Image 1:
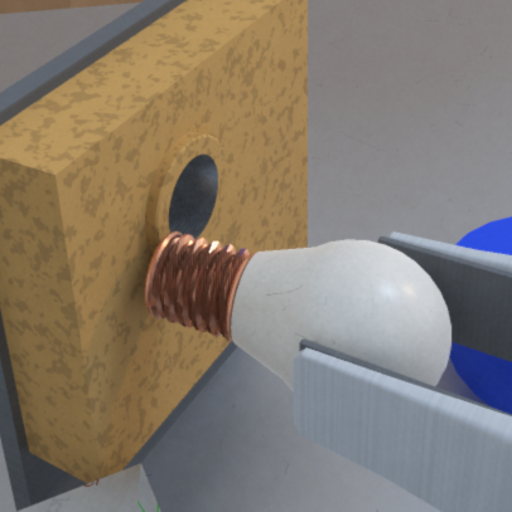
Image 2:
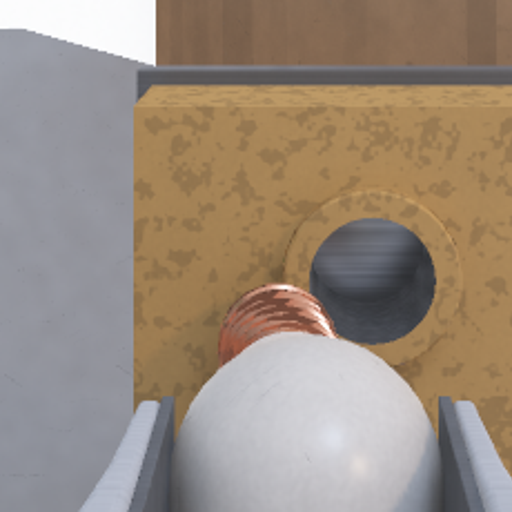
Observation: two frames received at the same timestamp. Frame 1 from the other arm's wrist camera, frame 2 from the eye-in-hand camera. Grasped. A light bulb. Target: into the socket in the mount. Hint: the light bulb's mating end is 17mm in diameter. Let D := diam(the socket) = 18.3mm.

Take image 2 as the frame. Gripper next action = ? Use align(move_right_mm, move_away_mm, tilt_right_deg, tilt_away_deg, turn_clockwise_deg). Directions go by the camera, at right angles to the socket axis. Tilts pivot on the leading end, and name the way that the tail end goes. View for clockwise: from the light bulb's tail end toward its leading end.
align(14.2, -7.2, -7, -3, 0)
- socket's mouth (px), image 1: (194, 200)
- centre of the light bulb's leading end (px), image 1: (163, 272)
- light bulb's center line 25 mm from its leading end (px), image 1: (293, 310)
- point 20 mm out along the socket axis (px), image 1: (289, 228)
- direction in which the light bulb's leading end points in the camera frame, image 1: [-0.85, -0.19, 0.48]
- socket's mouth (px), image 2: (372, 281)
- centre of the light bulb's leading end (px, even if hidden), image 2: (275, 338)
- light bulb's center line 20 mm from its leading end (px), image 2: (291, 408)
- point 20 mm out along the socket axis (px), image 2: (382, 336)
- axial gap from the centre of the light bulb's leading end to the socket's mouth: 1.1 mm
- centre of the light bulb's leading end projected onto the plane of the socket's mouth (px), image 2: (276, 335)
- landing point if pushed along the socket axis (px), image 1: (158, 271)
